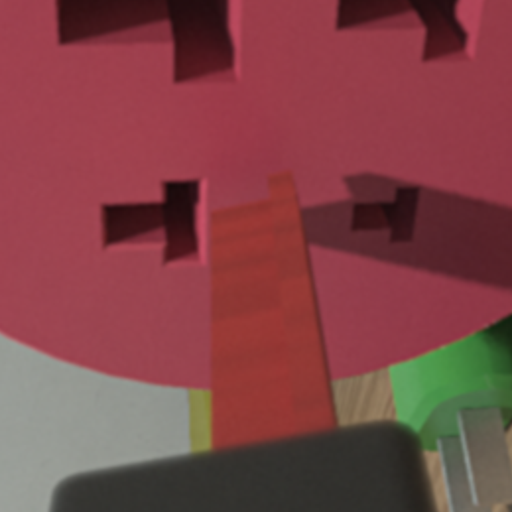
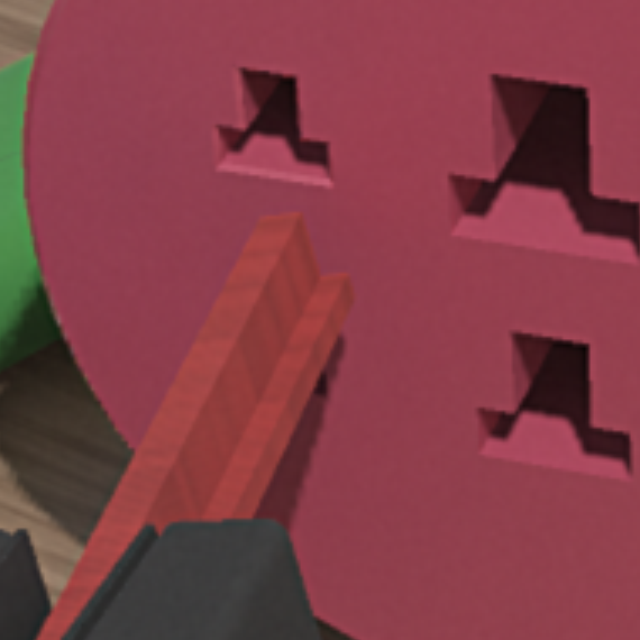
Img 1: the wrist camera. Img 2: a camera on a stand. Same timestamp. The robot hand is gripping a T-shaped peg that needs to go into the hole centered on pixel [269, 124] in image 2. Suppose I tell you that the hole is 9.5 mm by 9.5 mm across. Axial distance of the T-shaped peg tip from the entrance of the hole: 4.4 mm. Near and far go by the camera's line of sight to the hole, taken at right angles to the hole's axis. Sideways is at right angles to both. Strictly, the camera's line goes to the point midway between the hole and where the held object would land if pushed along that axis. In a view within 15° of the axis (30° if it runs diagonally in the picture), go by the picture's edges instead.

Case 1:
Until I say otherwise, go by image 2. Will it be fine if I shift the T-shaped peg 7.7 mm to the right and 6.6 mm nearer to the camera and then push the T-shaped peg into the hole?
Not yet. That move goes the wrong way. Swing the T-shaped peg's tail end 3° to the left and 8° further from the camera, pivoting on its leading end. Twist it 14° clockwise, as seen from its tail end. Shift the T-shaped peg 7.7 mm to the left and 6.6 mm nearer to the camera. Then slide it straight in.
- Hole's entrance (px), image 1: (153, 225)
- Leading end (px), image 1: (257, 218)
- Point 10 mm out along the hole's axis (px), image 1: (159, 284)
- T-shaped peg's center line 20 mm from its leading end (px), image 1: (266, 327)
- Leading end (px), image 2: (294, 259)
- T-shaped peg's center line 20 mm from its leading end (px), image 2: (231, 384)
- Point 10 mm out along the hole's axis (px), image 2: (224, 191)
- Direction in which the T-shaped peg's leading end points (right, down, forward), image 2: [0.23, -0.41, 0.88]
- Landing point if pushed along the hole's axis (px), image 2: (313, 229)
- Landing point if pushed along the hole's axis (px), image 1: (251, 193)

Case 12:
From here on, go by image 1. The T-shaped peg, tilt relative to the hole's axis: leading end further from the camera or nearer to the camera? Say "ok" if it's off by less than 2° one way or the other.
Further

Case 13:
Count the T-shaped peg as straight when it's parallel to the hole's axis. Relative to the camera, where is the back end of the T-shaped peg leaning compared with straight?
Toward the camera
